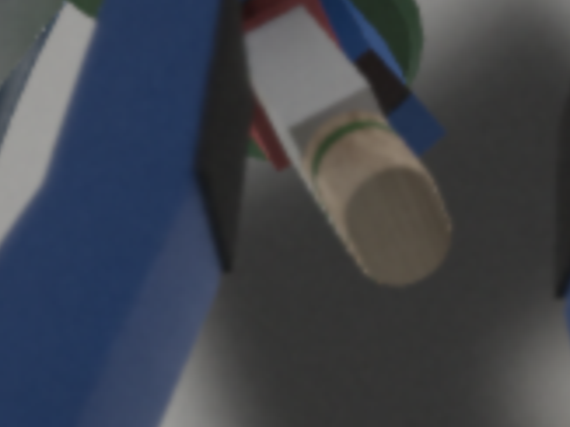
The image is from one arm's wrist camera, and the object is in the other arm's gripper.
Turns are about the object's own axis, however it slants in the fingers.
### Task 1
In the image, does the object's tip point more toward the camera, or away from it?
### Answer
toward
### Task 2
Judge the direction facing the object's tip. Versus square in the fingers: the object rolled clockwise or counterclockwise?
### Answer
clockwise
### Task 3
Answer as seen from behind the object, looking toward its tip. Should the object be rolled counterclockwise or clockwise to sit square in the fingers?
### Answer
clockwise
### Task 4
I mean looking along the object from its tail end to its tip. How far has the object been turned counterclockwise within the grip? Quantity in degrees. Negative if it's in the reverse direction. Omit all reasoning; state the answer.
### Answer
15
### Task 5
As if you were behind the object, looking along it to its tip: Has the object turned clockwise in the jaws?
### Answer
no
